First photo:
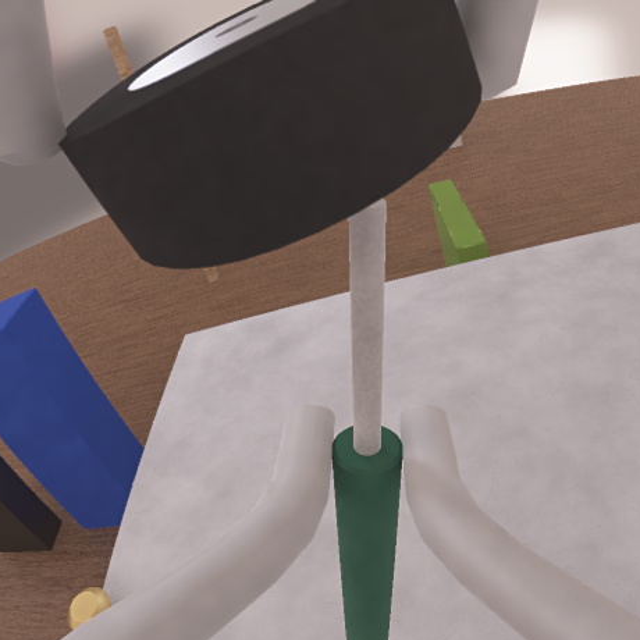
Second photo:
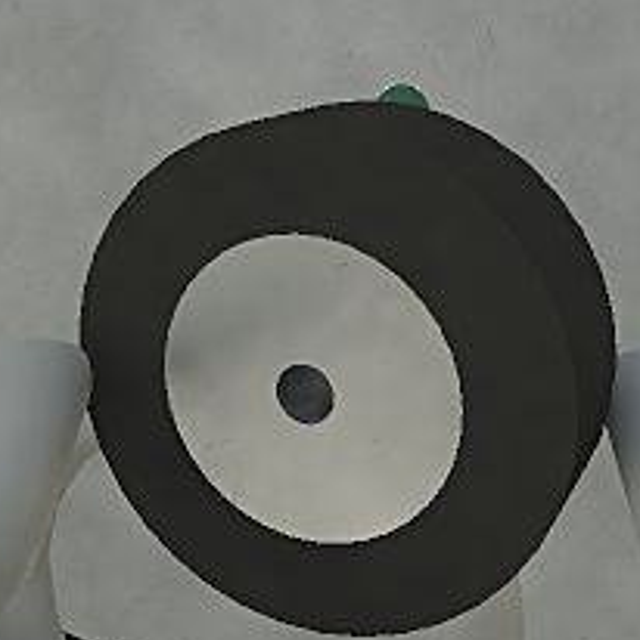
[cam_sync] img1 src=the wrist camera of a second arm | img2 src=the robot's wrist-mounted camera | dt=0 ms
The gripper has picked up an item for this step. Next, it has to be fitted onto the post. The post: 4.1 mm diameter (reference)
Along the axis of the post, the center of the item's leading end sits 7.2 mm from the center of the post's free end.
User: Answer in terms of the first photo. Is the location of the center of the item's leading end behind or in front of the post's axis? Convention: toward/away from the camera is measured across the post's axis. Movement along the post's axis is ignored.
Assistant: In front

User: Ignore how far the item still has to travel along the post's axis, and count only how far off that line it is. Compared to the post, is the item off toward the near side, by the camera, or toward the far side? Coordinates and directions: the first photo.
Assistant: Toward the near side, 2.9 mm.

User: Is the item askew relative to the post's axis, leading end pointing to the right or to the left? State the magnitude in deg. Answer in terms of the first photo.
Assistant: 22° right

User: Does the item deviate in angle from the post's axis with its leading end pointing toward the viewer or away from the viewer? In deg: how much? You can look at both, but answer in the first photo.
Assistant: 9° away

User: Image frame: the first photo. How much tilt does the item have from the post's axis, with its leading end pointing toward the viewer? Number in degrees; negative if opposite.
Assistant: -9

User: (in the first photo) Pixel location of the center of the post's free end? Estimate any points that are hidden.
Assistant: (367, 201)

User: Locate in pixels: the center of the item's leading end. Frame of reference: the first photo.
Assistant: (298, 147)

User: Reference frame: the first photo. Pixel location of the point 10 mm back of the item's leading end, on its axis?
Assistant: (253, 59)

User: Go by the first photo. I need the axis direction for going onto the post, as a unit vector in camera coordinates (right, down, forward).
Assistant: [0.00, 0.82, 0.57]

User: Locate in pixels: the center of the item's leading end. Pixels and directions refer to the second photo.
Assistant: (380, 339)

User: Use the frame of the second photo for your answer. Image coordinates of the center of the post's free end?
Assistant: (468, 313)

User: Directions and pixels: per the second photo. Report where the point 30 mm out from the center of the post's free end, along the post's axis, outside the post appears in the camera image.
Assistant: (516, 458)

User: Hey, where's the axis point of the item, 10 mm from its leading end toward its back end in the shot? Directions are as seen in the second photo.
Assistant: (327, 378)

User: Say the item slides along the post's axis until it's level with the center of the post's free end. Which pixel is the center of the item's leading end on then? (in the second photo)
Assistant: (378, 312)

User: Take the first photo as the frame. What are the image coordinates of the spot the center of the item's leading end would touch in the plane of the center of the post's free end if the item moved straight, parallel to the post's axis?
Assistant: (301, 213)

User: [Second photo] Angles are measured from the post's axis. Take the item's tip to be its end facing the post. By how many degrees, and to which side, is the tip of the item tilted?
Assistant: 22° to the right

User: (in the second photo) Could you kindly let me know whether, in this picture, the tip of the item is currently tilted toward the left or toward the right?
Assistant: The tip is tilted toward the right.
